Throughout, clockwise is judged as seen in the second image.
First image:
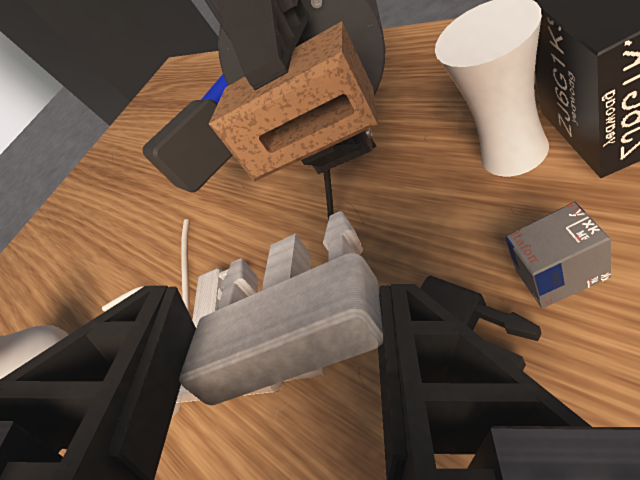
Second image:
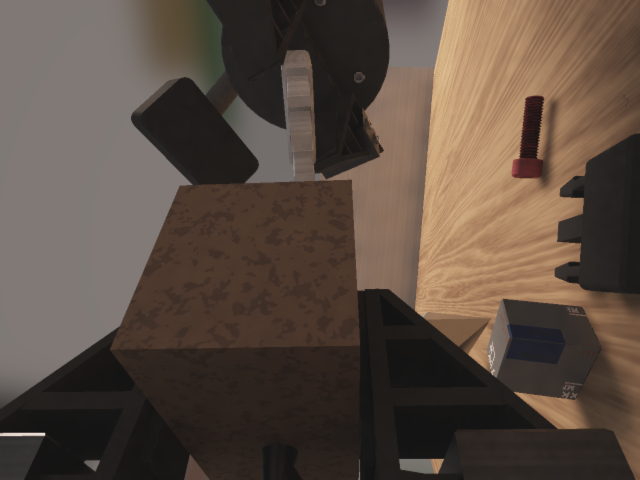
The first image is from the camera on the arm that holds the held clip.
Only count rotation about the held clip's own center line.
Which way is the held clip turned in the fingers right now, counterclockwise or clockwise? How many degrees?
Clockwise, 28°
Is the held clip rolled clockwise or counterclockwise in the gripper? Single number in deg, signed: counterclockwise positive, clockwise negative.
-28
